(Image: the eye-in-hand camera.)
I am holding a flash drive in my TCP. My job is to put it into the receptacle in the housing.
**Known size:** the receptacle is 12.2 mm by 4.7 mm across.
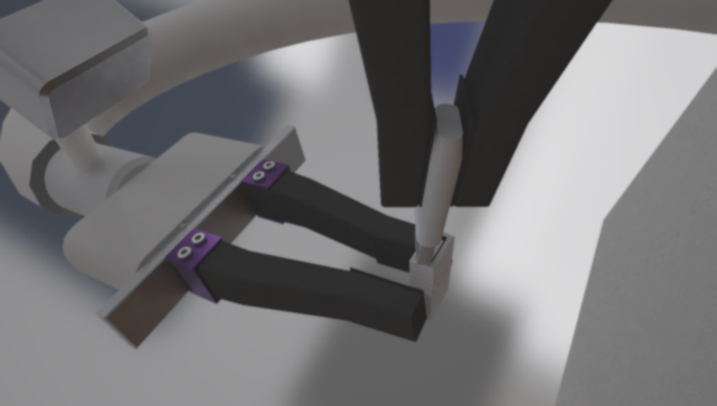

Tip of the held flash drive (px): [422, 248]
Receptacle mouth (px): [432, 247]
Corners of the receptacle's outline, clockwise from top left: [434, 232], [447, 237], [431, 264], [417, 258]
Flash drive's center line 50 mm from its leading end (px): [448, 123]
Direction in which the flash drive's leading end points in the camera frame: [0.00, 0.65, 0.76]
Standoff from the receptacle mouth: 2.9 mm
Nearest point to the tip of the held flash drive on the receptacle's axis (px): [433, 242]
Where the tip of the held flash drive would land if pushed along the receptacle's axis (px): [422, 254]
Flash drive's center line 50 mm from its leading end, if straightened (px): [428, 116]
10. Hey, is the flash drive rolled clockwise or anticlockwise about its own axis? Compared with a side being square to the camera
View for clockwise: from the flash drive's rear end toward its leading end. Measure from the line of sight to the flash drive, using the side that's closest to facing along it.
Anticlockwise
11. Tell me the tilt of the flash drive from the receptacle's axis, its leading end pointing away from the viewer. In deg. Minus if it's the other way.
2.4
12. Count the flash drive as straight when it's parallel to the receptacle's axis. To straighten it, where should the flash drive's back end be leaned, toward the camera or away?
It should be leaned away from the camera.
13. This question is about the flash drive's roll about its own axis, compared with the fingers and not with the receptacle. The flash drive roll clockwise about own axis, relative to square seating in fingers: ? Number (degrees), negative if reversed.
2.7
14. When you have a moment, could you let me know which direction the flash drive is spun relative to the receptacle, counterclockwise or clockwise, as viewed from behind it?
Counterclockwise
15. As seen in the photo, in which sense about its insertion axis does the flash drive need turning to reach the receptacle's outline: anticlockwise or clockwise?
clockwise
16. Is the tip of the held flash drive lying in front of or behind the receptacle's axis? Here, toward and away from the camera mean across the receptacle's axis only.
In front
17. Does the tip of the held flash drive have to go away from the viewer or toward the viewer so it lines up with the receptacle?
Away
